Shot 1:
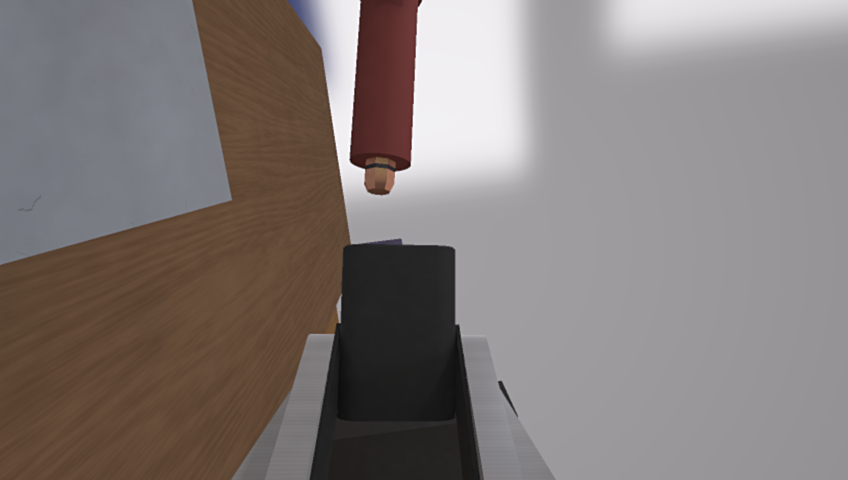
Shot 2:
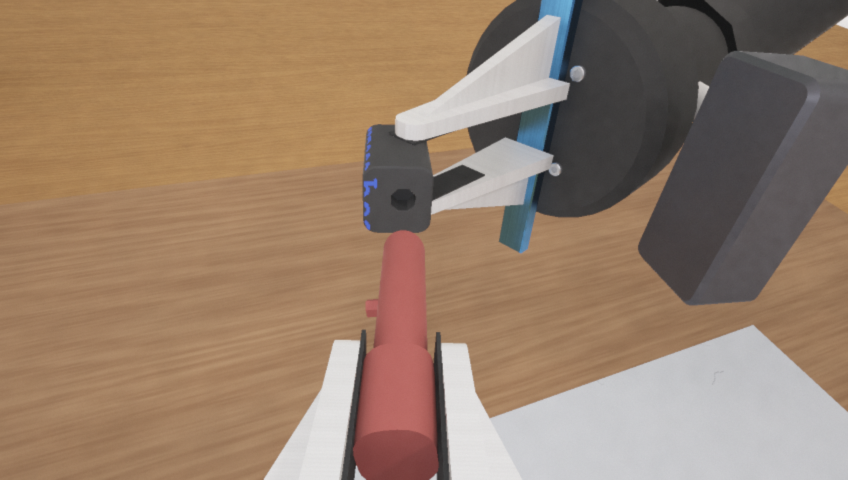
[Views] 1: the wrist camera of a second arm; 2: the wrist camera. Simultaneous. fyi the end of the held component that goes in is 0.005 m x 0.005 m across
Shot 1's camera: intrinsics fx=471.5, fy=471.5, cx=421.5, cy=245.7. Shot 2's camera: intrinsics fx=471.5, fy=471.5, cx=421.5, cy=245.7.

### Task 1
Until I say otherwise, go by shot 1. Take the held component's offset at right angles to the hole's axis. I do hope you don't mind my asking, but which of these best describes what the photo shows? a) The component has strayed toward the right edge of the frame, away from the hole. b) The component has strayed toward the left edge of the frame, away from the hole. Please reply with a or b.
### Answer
b

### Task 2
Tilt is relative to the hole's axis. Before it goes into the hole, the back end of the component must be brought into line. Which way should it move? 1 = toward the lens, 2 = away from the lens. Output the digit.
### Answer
1

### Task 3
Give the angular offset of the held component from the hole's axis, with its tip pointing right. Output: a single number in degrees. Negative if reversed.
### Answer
-2

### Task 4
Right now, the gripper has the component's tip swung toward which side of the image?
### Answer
Left
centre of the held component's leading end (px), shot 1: (378, 191)
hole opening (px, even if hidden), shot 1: (402, 249)
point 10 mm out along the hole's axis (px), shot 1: (403, 192)
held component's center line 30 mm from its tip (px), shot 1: (387, 36)
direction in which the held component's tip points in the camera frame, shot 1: [-0.04, 0.98, -0.19]
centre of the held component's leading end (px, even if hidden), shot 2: (404, 238)
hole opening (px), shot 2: (403, 200)
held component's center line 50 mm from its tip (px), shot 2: (397, 433)
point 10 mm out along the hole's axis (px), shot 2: (404, 222)
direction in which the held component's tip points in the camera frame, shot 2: [-0.01, -0.55, 0.83]
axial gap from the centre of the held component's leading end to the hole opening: 10.0 mm
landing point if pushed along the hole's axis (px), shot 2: (403, 215)
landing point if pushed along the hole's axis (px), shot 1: (377, 249)

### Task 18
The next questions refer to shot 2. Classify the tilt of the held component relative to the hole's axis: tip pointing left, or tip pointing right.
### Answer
right

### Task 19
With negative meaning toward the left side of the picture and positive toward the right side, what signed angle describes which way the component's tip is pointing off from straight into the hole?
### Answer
+3°
